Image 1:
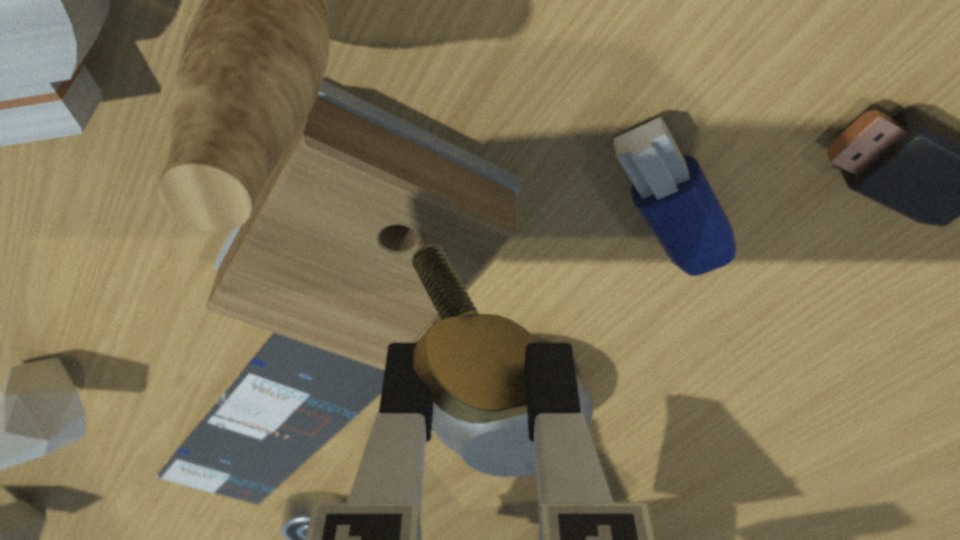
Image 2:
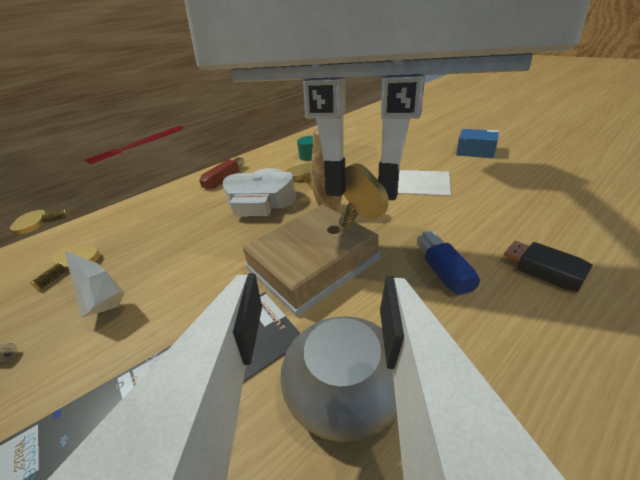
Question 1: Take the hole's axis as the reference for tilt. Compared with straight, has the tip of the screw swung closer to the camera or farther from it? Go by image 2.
farther

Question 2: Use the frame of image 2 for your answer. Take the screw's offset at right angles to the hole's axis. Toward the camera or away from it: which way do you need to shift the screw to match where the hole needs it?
Away

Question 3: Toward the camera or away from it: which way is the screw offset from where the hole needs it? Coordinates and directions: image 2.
Toward

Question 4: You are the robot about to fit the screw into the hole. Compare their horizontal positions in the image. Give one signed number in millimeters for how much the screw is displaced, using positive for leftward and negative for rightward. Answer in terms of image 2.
-6 mm

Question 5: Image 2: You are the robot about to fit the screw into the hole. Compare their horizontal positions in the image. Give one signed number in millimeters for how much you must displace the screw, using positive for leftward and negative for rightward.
+6 mm

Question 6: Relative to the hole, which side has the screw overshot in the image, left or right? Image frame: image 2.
Right

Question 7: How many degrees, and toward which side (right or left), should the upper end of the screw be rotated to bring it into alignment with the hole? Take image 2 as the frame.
21.1° to the left
